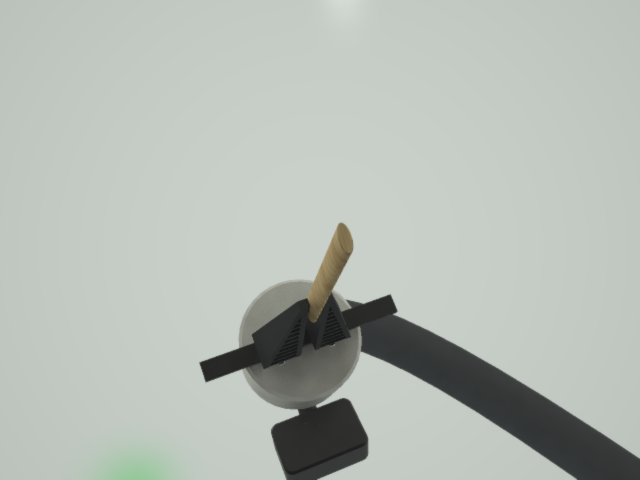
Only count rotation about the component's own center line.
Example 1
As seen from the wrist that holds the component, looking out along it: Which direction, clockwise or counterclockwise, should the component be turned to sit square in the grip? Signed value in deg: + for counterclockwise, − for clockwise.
-7.5
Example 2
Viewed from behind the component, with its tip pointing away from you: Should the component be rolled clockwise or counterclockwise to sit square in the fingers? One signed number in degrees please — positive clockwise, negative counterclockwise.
7.5
